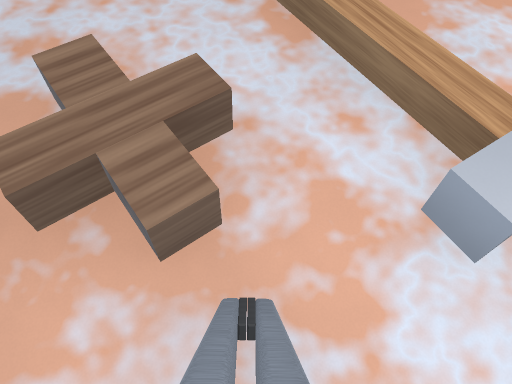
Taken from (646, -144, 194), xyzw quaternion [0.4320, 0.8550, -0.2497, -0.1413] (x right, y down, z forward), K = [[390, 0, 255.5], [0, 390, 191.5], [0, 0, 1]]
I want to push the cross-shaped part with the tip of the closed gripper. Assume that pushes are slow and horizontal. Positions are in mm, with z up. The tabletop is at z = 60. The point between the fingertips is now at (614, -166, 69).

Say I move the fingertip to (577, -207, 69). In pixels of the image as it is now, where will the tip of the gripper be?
(221, 170)

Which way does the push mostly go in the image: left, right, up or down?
up

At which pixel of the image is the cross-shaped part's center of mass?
(122, 136)

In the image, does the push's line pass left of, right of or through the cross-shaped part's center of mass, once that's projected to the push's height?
Right of it

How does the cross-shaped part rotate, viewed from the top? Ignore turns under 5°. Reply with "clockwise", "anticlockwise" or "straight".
anticlockwise
